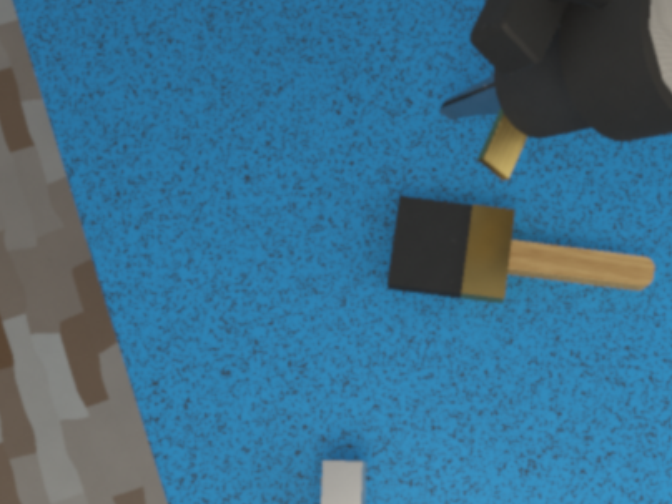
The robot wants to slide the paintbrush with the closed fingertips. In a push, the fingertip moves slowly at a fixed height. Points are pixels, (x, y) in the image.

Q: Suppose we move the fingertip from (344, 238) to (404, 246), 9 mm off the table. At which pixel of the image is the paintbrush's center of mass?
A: (495, 255)

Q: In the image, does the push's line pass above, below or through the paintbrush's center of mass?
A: Through it

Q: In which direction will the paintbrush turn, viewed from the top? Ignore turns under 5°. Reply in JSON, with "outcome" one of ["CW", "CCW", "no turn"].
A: {"outcome": "no turn"}
